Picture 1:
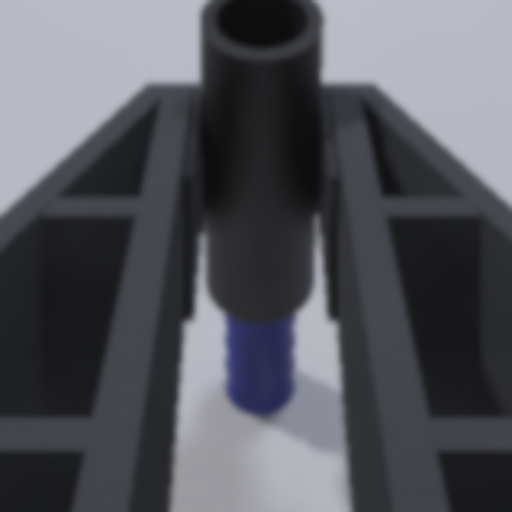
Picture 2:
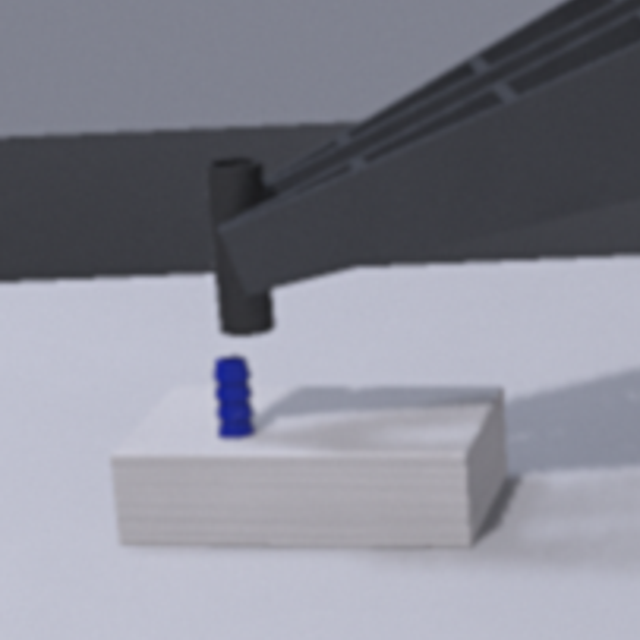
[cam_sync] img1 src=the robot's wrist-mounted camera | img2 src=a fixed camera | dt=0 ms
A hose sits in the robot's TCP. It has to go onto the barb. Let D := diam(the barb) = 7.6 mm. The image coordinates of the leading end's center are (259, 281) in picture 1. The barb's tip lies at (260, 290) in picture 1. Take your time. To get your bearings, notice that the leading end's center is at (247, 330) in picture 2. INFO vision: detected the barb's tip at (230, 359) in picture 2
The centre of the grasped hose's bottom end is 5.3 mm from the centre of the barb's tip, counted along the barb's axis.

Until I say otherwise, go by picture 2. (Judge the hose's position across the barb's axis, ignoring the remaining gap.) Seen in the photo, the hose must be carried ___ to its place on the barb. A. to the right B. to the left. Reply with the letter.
B
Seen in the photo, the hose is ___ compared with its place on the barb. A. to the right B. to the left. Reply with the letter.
A
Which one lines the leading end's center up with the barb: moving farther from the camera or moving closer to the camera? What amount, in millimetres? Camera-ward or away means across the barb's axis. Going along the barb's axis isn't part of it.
0.2 mm closer
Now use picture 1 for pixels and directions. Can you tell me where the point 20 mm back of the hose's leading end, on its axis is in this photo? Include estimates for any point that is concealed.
(261, 123)
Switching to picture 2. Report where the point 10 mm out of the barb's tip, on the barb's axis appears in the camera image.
(226, 307)
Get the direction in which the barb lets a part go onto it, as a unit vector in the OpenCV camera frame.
[0.04, 0.94, 0.35]
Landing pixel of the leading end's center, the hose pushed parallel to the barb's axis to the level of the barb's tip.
(249, 357)
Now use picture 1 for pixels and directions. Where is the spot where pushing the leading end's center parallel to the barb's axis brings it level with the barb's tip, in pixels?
(259, 319)
